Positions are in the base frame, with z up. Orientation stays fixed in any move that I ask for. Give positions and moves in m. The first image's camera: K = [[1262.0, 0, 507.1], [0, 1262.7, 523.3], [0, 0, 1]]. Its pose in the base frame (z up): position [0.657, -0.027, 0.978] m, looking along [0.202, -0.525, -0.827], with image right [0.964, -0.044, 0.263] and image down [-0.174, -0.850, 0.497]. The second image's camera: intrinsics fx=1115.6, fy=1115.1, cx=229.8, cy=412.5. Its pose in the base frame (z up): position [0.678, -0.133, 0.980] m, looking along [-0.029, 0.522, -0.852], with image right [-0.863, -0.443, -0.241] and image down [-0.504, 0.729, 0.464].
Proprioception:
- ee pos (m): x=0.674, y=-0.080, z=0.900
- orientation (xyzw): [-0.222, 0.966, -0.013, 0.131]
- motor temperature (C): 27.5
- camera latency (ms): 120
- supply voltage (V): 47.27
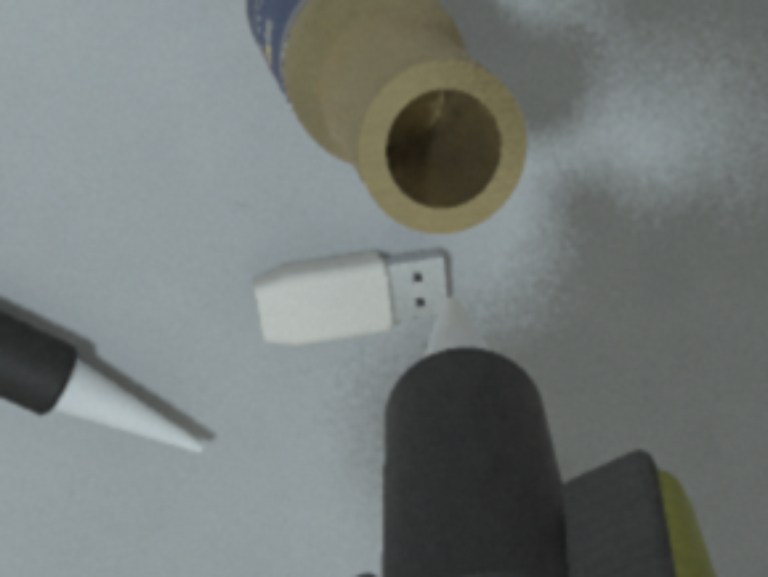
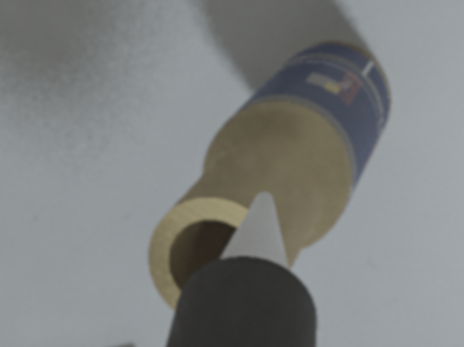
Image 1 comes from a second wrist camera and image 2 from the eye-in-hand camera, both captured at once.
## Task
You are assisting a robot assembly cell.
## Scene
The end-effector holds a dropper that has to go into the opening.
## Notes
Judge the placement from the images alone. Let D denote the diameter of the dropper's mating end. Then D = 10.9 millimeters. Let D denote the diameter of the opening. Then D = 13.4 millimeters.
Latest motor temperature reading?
27.5 C

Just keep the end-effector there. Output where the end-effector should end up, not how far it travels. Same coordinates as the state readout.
x=0.674, y=-0.080, z=0.900
